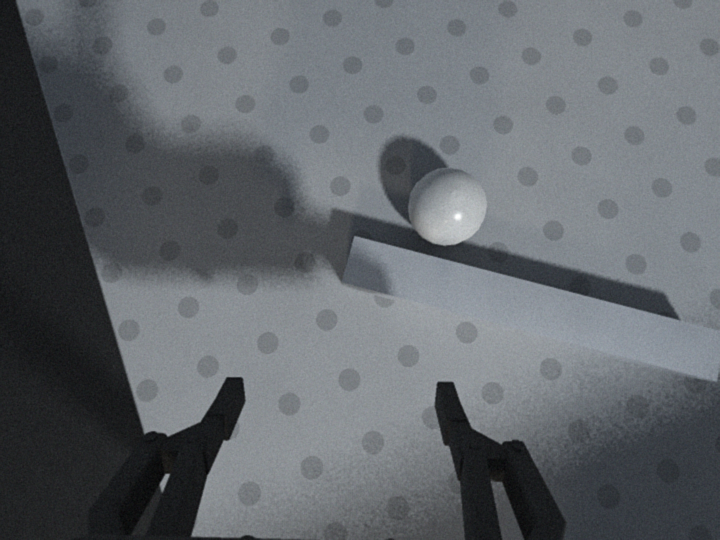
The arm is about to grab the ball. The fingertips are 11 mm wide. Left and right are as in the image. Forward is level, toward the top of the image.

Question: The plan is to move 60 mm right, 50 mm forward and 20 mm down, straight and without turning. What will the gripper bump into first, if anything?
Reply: Nothing

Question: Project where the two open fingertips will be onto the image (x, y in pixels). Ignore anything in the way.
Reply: (376, 282) and (541, 285)

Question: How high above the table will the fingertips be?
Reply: 46 mm

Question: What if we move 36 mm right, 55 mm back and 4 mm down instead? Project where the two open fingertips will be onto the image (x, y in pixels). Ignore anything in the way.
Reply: (324, 518) and (519, 523)

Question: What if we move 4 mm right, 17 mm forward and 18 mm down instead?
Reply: (264, 349) and (435, 353)

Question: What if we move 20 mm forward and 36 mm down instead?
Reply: (265, 341) and (422, 344)

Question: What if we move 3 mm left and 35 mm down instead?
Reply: (258, 379) and (417, 382)
